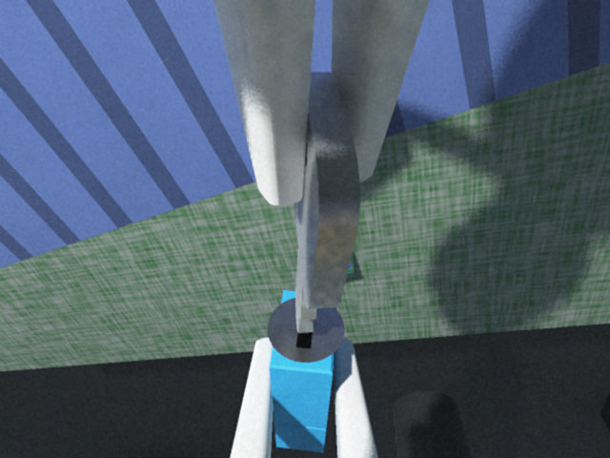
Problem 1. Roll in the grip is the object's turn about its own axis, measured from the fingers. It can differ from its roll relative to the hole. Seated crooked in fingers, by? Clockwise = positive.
+22.4°
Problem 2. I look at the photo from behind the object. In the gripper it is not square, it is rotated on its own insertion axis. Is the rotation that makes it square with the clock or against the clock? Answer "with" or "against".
against
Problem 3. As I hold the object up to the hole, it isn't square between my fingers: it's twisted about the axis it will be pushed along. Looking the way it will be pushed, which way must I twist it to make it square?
Counterclockwise
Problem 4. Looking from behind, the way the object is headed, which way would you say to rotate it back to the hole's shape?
Clockwise.
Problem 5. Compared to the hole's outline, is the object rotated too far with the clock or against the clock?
against
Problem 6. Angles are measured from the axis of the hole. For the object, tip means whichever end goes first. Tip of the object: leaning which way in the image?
Left
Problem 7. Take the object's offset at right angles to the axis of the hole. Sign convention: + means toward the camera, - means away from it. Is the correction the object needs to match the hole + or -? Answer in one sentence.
The correction is -.
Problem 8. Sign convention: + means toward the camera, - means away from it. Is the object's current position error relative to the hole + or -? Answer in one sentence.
The error is +.
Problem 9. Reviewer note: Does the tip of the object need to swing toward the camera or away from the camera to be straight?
The tip needs to swing 8.7° toward the camera.
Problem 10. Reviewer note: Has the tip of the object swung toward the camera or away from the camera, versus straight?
The tip has swung 8.7° away from the camera.
